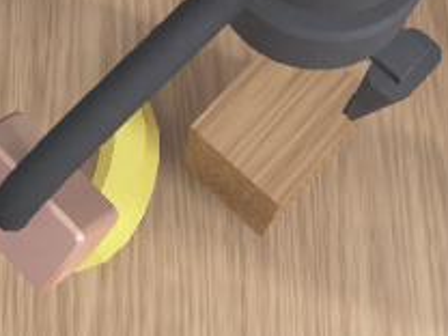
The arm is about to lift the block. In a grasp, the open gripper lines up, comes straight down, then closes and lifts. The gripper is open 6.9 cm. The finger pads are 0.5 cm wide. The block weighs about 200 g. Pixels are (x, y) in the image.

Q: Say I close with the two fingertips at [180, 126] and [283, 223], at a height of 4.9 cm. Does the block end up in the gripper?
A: Yes
